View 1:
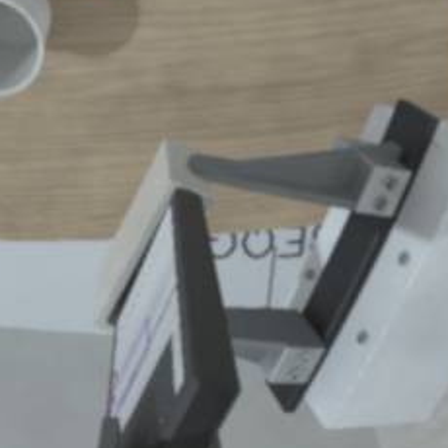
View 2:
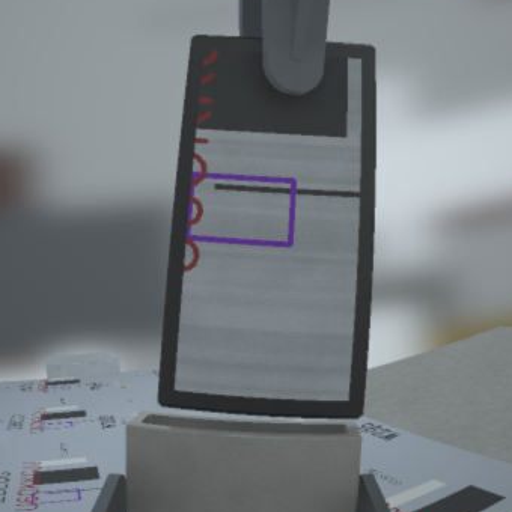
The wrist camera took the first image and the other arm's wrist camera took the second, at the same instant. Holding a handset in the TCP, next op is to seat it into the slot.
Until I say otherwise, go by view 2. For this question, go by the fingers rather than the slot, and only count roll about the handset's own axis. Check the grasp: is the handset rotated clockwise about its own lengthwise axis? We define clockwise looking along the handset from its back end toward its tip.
yes

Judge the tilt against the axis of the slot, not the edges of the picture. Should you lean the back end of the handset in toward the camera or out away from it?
toward

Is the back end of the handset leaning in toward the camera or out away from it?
away

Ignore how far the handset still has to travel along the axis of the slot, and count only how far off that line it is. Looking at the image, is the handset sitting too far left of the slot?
No

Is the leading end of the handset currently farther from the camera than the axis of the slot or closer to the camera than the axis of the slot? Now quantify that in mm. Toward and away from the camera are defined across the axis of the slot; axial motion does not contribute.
closer, 0.2 mm

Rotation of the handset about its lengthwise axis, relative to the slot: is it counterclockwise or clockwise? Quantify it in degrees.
counterclockwise, 4°
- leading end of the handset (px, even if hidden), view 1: (157, 262)
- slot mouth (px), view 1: (152, 266)
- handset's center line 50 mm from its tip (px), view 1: (158, 353)
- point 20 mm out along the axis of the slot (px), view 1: (152, 300)
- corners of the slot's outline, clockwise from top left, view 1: (174, 191), (203, 203), (131, 333), (104, 322)
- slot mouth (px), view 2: (244, 426)
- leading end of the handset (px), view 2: (259, 413)
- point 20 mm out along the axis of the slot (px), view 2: (246, 349)
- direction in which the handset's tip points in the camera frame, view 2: [-0.07, 0.96, -0.29]
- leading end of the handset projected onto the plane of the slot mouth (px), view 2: (259, 427)
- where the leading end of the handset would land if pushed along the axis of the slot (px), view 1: (157, 256)
